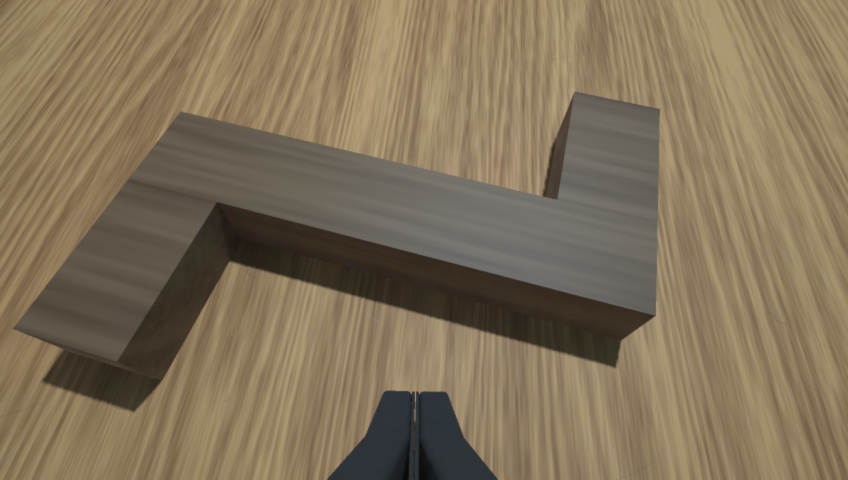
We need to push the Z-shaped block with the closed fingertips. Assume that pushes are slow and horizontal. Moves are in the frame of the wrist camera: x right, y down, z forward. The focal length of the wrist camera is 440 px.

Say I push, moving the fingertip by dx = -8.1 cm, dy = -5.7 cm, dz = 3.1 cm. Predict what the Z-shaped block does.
It slides, and turns clockwise by about 15° (seen from above).

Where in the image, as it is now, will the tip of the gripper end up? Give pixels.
[151, 188]

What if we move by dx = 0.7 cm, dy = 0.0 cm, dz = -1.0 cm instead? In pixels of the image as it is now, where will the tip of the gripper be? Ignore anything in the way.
[447, 436]
